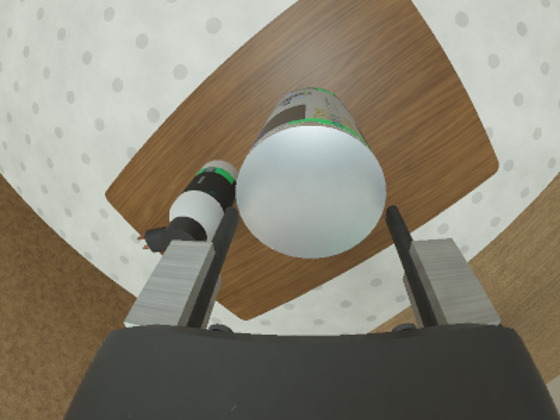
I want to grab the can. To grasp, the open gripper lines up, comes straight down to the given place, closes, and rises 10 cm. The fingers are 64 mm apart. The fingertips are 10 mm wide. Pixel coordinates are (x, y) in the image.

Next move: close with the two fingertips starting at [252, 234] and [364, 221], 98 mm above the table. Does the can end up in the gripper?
No
